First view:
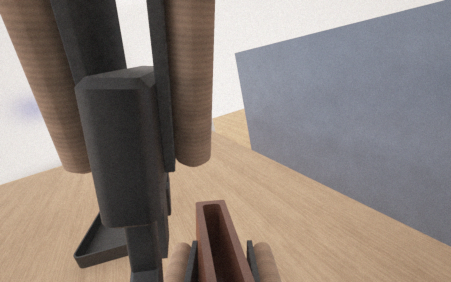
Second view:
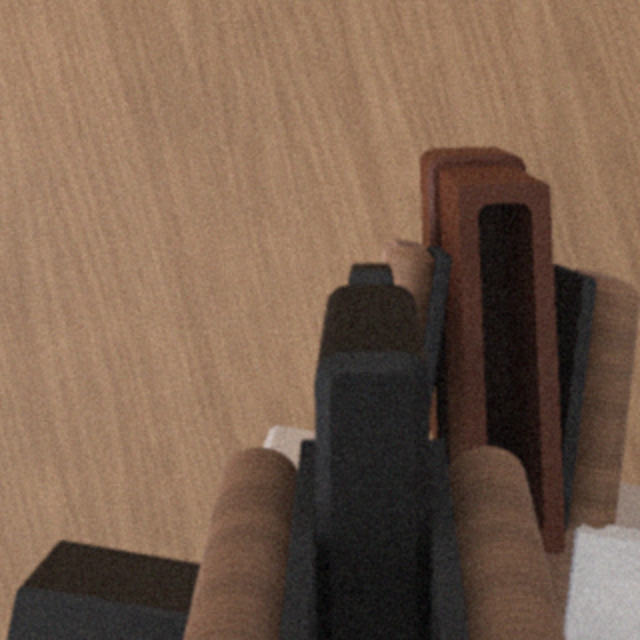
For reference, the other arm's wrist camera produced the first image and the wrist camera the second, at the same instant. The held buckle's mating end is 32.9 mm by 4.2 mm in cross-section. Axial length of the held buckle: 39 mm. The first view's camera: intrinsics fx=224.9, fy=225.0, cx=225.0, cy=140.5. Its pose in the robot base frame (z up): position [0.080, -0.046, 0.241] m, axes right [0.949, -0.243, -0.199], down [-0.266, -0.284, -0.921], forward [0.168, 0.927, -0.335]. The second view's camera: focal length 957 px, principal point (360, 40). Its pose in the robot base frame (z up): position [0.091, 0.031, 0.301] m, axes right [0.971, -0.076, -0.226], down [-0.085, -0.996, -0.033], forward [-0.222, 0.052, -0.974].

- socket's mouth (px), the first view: (220, 240)
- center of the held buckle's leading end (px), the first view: (159, 249)
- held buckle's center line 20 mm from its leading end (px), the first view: (151, 171)
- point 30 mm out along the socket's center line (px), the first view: (222, 127)
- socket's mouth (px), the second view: (511, 367)
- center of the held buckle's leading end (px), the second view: (372, 407)
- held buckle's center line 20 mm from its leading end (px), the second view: (373, 502)
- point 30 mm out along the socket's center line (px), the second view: (576, 485)
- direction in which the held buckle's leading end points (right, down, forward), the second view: [0.01, -0.01, 1.00]
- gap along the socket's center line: 2 mm
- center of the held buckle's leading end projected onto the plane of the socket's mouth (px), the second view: (371, 399)
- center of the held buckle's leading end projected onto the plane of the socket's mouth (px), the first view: (159, 257)

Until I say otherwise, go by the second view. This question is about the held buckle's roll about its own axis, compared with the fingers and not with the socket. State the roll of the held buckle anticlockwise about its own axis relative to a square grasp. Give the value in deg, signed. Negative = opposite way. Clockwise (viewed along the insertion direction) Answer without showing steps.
0

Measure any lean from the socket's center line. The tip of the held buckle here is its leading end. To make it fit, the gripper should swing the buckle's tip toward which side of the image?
Left

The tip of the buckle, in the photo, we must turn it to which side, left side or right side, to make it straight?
left

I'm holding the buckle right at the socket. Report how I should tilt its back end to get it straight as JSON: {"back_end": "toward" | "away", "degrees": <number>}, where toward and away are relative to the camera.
{"back_end": "toward", "degrees": 3}

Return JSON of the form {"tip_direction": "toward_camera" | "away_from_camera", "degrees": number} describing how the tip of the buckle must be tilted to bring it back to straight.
{"tip_direction": "away_from_camera", "degrees": 3}

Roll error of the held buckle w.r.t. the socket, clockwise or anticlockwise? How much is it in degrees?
1 degree clockwise

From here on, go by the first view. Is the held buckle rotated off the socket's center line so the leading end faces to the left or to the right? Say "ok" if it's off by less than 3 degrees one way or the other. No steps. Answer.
ok

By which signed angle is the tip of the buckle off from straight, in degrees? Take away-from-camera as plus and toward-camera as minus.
+3°

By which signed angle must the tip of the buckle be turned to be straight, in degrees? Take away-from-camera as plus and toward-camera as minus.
-3°
